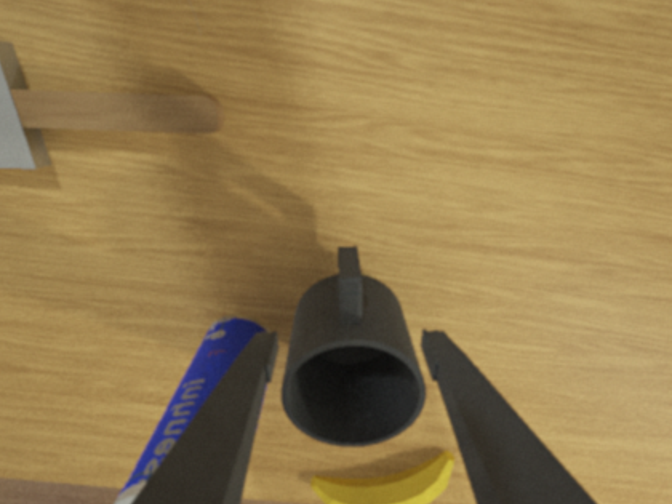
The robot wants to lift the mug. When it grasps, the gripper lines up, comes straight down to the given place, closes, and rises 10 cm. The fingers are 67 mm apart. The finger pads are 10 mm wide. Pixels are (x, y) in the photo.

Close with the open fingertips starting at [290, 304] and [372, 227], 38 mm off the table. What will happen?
It slips out as the fingers close.
